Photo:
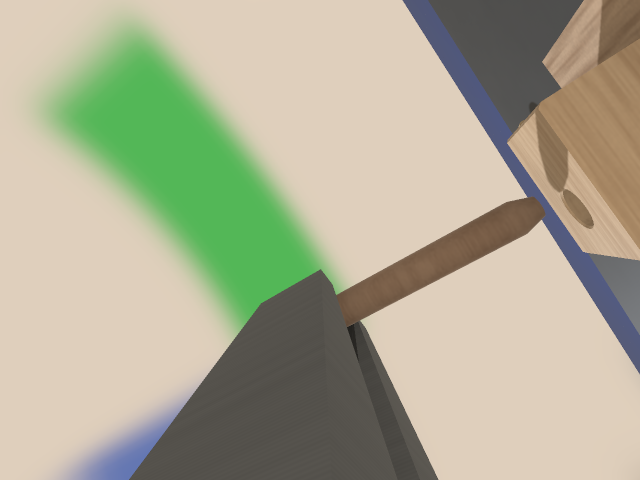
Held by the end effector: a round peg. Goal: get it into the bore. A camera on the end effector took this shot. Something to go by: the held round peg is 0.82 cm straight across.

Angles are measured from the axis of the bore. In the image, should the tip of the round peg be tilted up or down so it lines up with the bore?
up

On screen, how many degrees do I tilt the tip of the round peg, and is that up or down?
1.7°, up

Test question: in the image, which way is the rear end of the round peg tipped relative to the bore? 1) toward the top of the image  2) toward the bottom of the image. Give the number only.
1

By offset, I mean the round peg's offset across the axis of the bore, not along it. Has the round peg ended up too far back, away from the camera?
Yes

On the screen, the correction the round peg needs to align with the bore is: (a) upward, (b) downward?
(b) downward
